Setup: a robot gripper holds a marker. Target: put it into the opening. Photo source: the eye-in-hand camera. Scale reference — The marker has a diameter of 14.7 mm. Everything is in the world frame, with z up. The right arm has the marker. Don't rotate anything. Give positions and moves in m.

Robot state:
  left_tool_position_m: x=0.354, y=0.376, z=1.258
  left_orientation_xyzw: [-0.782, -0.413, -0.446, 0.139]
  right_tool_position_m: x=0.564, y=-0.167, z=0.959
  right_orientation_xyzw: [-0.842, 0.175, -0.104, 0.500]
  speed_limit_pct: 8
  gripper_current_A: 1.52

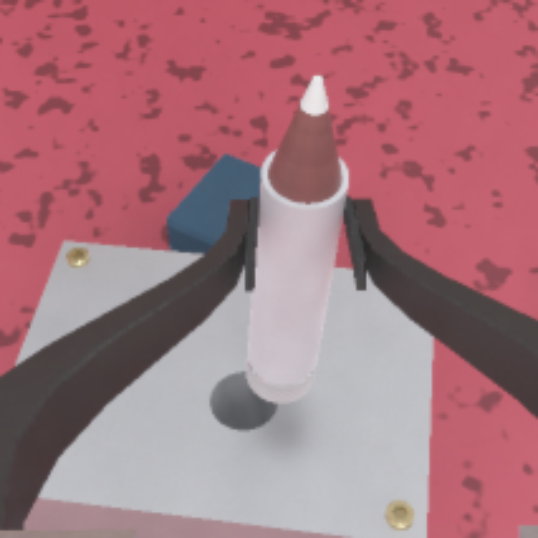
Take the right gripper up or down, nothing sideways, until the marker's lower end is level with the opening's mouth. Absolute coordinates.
x=0.564, y=-0.167, z=0.949
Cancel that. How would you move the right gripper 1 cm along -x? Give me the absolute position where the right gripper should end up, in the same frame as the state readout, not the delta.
x=0.554, y=-0.167, z=0.959
